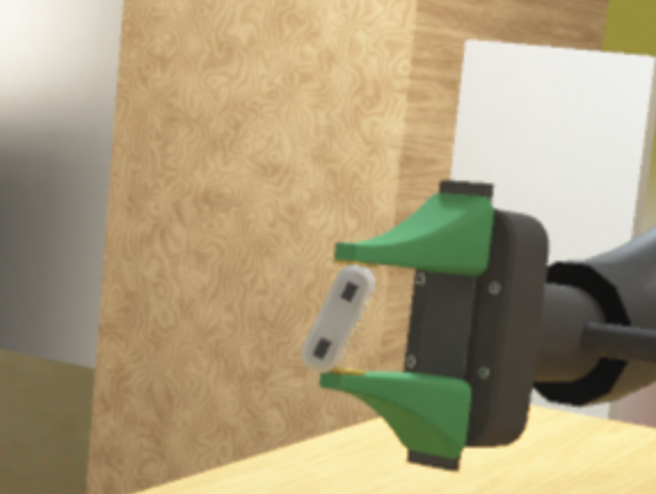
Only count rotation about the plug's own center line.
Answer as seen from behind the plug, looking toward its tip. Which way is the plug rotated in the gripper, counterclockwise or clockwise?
Counterclockwise
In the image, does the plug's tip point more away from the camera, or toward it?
Toward
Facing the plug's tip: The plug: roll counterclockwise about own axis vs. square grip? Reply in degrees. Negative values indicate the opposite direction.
-19
